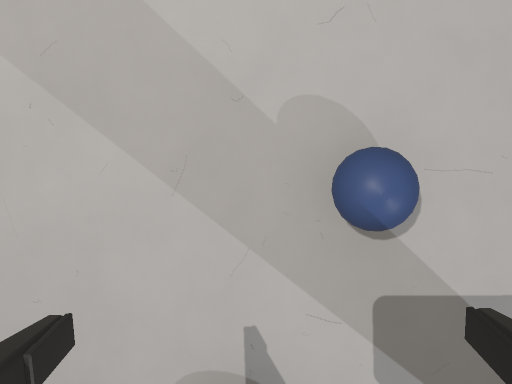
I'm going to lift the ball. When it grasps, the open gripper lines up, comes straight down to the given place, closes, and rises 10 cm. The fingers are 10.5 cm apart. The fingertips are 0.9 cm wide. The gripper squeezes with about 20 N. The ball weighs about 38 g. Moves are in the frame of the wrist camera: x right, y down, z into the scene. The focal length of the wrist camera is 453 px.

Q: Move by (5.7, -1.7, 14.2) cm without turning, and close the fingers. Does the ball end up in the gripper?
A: No
